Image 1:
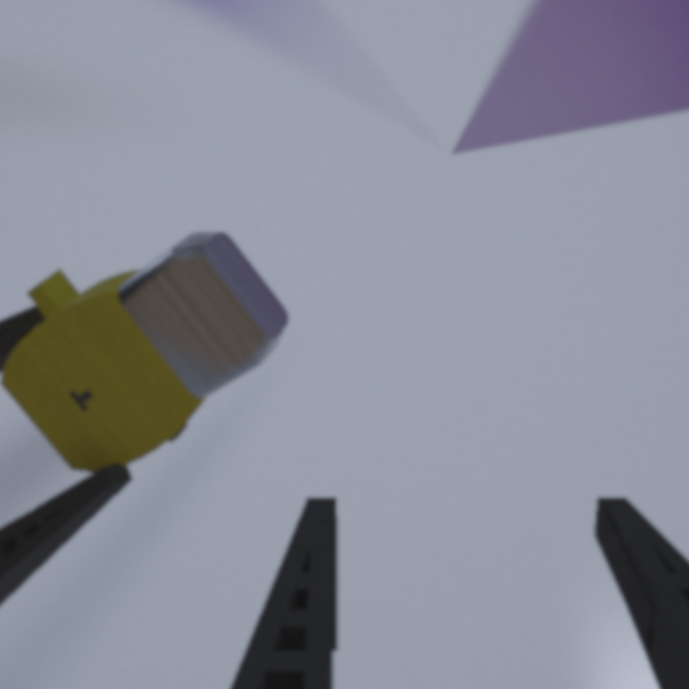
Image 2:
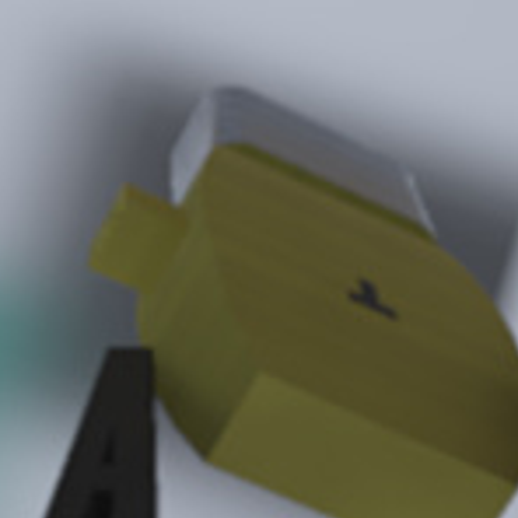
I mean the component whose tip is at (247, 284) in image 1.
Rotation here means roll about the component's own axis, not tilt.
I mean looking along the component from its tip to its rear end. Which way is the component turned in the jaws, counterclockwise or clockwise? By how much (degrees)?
Counterclockwise, 27 deg
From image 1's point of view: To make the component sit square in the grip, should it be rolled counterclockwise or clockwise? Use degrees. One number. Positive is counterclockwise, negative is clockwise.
-27
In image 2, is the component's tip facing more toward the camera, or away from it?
Away
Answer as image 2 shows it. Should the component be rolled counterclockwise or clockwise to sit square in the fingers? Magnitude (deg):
Counterclockwise, 27 deg
